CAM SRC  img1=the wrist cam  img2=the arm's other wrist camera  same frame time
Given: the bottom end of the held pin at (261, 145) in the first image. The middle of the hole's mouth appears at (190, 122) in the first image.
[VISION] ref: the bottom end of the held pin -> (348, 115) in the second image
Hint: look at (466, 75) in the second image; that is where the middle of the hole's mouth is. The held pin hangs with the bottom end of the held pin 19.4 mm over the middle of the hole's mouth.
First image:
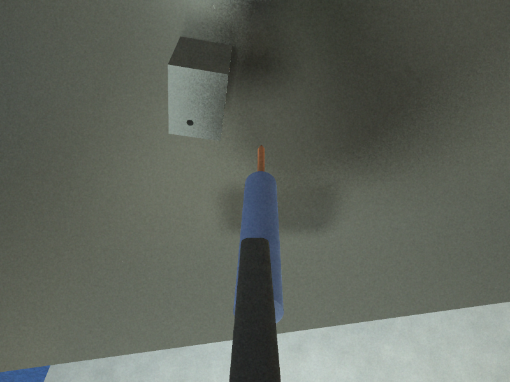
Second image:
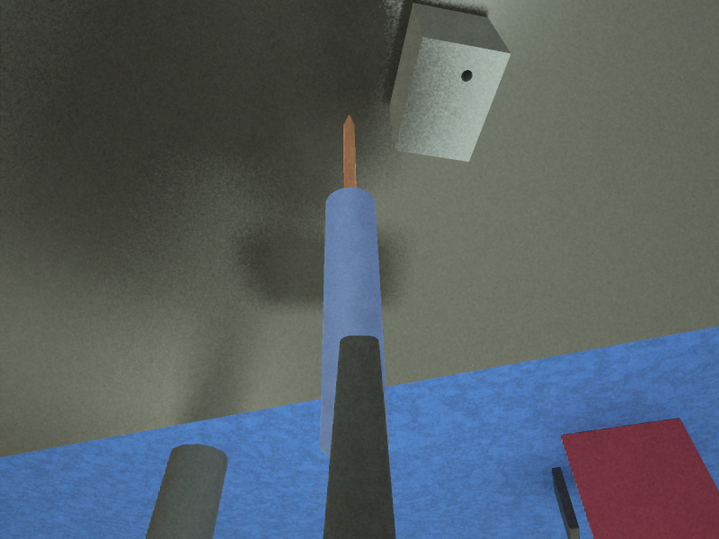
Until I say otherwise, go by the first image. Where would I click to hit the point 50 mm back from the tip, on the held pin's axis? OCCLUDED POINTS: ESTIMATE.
(259, 224)
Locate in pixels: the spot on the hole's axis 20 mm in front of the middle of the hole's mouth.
(183, 149)
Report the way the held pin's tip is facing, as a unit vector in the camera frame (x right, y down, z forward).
[0.02, -0.56, 0.83]
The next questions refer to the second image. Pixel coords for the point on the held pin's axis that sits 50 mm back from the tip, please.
(351, 286)
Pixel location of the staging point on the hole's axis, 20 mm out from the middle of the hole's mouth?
(480, 109)
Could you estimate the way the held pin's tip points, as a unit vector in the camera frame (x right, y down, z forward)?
[-0.02, -0.82, 0.57]
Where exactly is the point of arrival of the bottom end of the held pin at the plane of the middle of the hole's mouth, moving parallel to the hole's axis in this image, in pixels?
(350, 83)
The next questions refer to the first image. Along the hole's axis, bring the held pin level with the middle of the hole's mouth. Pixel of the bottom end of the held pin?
(260, 119)
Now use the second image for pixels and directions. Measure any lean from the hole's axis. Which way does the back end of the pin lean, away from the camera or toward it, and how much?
Away from the camera, 11 degrees.
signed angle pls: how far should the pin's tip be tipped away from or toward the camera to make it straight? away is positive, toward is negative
+11°
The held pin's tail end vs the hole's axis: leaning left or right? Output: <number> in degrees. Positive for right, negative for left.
-1
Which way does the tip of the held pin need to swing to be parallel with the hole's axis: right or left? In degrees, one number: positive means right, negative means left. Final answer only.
-1
